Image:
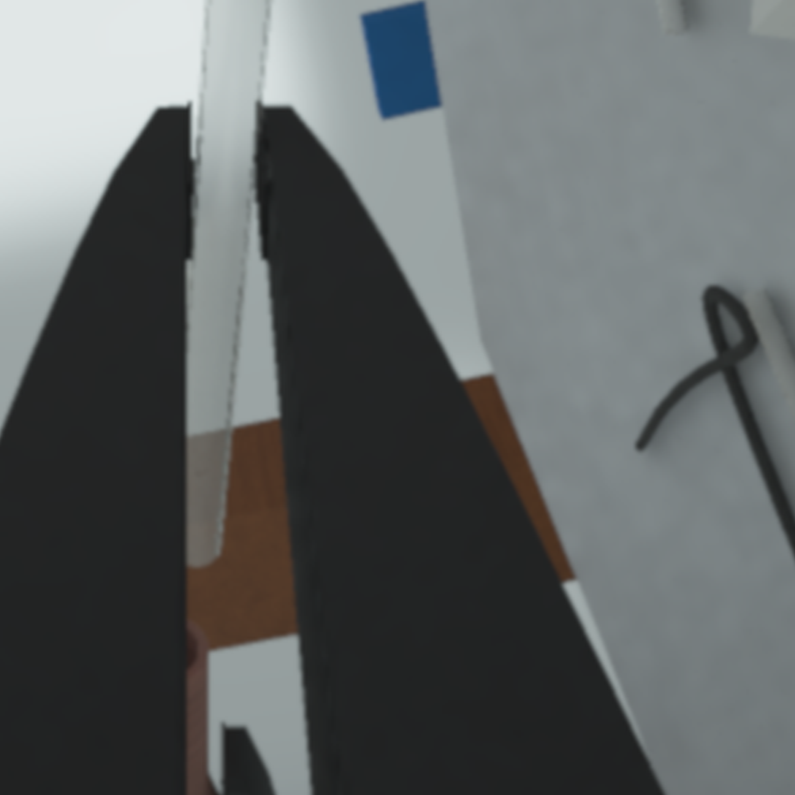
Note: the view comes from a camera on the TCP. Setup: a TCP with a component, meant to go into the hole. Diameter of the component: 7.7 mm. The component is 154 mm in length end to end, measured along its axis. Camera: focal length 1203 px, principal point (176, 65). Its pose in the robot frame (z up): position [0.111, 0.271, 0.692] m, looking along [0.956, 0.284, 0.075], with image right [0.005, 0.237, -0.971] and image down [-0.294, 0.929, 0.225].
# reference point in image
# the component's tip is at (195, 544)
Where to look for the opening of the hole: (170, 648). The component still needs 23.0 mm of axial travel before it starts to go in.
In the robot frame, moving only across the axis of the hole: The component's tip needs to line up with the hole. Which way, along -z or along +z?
+z
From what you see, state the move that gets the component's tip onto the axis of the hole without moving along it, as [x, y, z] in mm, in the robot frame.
[-1.0, -0.8, 4.2]
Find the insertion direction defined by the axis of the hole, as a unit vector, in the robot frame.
[0.18, 0.96, 0.22]
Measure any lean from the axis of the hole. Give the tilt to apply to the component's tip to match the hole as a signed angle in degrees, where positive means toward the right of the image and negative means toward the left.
+3°
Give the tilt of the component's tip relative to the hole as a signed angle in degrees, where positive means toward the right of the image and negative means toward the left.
-3°
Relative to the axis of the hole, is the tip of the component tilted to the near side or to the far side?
far side
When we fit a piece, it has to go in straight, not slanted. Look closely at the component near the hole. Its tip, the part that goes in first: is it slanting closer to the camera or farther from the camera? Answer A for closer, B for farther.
B
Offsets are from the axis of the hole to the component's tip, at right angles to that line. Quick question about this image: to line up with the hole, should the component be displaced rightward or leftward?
It should be displaced leftward.
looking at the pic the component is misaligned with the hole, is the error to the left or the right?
to the right
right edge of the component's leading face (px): (220, 545)
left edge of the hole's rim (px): (141, 649)
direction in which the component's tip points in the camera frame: [-0.04, 0.86, 0.52]
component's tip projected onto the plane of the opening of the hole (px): (195, 643)
